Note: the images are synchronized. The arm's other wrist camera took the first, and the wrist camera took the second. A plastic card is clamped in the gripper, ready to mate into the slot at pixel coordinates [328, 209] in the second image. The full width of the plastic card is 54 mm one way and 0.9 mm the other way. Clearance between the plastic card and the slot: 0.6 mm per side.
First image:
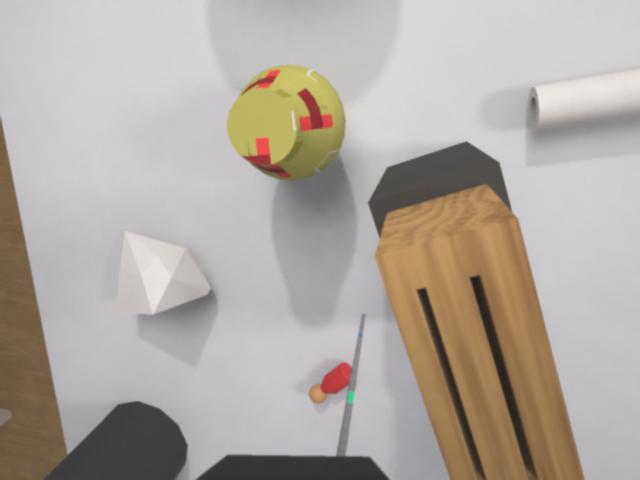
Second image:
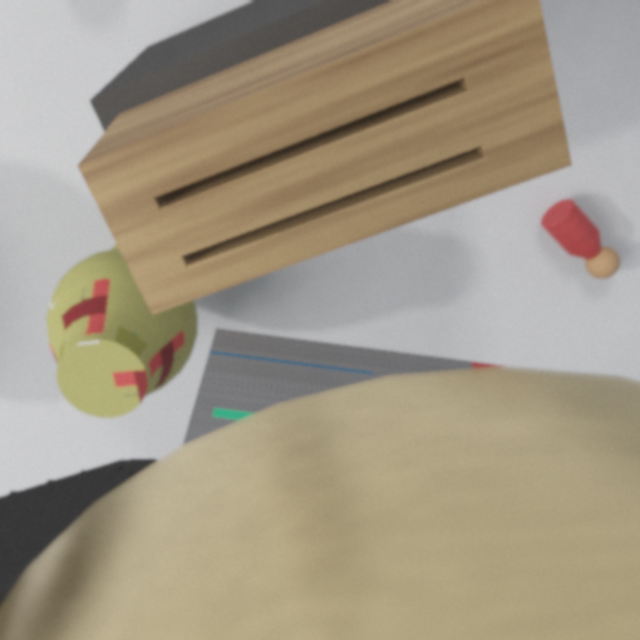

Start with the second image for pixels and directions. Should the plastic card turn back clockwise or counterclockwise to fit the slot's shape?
counterclockwise
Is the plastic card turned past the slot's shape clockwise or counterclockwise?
clockwise
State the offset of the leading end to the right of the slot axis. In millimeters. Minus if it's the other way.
0.8
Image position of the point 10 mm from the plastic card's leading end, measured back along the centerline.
[363, 373]
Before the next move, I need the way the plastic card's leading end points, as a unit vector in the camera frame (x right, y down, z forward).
[0.07, -0.44, 0.90]
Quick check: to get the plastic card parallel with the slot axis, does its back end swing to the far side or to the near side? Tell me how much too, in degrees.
Far side, 4 degrees
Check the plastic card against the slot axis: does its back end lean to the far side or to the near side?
Near side
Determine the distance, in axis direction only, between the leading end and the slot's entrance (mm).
5.2 mm
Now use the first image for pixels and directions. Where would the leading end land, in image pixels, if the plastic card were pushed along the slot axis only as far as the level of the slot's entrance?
[348, 399]
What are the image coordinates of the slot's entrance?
[454, 393]
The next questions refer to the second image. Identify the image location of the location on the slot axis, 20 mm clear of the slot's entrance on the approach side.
[336, 251]
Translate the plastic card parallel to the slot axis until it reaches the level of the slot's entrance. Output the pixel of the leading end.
[357, 335]
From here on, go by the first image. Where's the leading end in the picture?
[345, 413]
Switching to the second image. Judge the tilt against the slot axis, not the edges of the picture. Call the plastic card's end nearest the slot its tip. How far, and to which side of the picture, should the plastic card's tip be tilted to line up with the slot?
2° to the left
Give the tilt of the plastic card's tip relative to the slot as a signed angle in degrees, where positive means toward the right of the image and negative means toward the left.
+2°
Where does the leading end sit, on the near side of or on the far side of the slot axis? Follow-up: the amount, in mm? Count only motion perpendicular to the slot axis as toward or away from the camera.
Far side, 25.8 mm
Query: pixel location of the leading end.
[360, 348]
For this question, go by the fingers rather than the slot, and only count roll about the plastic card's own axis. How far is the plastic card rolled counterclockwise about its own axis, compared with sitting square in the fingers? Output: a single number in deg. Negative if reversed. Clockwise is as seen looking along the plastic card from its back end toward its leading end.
-7
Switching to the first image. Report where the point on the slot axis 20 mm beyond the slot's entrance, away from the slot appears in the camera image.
[462, 460]
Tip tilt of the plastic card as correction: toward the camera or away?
As correction, the tip should be tilted 3° toward the camera.
